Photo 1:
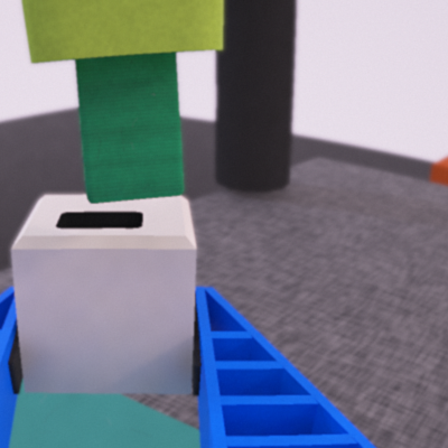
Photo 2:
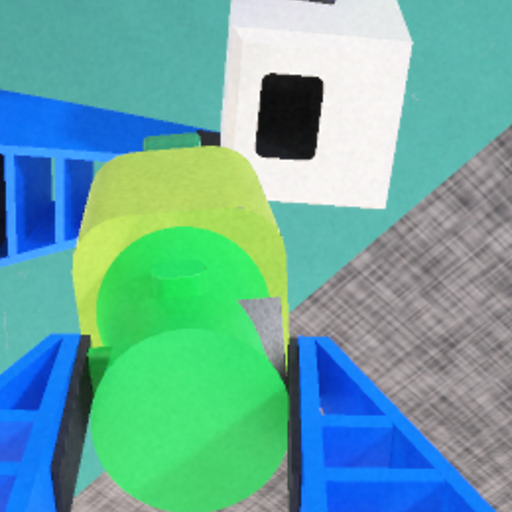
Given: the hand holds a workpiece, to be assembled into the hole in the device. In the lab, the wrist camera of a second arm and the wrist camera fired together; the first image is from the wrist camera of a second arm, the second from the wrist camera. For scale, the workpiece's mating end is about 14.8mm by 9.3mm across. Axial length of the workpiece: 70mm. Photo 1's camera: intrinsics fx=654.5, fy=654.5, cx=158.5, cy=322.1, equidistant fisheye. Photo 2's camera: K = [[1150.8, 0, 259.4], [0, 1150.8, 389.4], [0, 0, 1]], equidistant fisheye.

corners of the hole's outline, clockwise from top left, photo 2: (262,72), (325,77), (314,161), (253,157)
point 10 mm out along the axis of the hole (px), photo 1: (99,168)
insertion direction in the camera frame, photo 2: [-0.02, -0.62, 0.78]
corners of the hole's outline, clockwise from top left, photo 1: (61,211), (143,211), (142,228), (54,229)
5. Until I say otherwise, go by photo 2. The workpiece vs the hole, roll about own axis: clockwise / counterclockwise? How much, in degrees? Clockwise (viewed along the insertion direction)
counterclockwise, 7°
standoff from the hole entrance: 10.3 mm
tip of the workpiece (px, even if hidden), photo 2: (174,173)
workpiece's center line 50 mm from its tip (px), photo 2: (185,334)
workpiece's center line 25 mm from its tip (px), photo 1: (122,33)
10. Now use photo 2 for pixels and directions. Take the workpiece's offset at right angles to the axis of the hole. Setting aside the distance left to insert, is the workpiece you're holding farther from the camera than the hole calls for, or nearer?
Farther
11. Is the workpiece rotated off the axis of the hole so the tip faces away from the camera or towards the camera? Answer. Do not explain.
away
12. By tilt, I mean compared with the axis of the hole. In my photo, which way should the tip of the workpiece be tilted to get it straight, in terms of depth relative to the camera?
Toward the camera
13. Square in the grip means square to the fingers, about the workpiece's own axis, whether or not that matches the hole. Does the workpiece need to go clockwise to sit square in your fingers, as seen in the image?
Yes
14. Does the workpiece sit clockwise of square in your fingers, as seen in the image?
No
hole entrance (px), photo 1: (100,219)
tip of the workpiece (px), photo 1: (133,194)
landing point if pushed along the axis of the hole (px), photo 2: (176,146)
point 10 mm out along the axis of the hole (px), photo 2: (291,143)
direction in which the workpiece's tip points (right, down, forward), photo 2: [-0.09, -0.57, 0.82]
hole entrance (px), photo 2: (289,117)
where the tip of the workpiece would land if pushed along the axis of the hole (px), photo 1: (134,255)
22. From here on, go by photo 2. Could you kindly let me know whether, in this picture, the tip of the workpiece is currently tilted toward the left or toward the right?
The tip is tilted toward the left.
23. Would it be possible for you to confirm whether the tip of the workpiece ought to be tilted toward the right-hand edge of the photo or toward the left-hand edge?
It ought to be tilted toward the right-hand edge.
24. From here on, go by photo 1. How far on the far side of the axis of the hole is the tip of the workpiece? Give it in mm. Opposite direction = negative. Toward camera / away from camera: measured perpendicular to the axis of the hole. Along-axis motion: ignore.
-19.1
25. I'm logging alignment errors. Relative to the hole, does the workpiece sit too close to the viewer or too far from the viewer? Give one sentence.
It sits too close to the viewer.
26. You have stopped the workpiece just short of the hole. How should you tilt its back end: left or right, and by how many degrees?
Right, 4°
